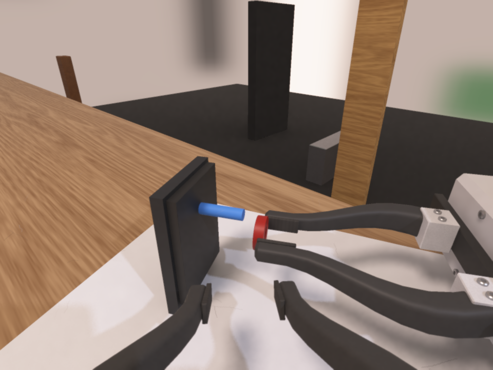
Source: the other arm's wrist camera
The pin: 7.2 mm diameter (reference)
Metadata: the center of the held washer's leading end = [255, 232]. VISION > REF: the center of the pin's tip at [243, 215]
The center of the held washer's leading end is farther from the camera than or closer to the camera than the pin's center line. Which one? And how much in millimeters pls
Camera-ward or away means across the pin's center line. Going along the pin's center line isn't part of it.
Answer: Can't tell exactly from this view: probably between 3.0 mm closer and 8.0 mm farther. A closer look or another angle would help.

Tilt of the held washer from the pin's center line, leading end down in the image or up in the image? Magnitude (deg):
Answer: Down, 1 degree

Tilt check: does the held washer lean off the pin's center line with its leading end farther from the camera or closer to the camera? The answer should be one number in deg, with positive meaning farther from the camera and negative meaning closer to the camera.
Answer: -4

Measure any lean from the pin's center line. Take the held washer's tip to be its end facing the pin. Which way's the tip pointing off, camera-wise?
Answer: Toward the camera.
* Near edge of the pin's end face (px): [241, 214]
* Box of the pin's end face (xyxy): [241, 209, 245, 221]
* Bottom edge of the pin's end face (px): [242, 221]
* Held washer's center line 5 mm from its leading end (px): [264, 233]
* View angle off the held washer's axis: 82 degrees
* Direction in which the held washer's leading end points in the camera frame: [-0.98, -0.11, 0.18]
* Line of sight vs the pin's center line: 76 degrees
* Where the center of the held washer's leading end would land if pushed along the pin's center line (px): [243, 230]
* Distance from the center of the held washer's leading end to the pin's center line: 10.4 mm
